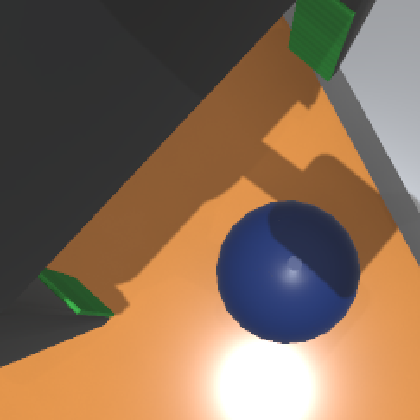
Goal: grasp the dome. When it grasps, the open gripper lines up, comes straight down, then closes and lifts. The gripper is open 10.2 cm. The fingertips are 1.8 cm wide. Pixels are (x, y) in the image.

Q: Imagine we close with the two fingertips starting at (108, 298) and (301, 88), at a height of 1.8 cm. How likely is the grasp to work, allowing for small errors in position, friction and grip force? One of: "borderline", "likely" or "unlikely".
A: unlikely
